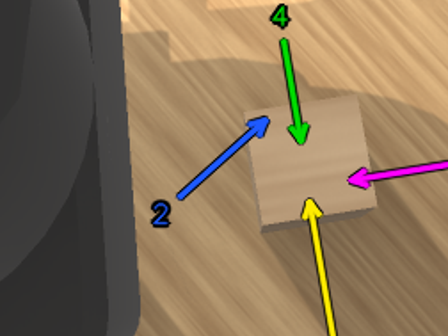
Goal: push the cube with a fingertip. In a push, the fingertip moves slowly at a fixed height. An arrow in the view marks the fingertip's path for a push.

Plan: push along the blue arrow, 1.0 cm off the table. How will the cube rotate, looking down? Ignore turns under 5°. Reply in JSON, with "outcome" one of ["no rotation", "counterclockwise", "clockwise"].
{"outcome": "clockwise"}
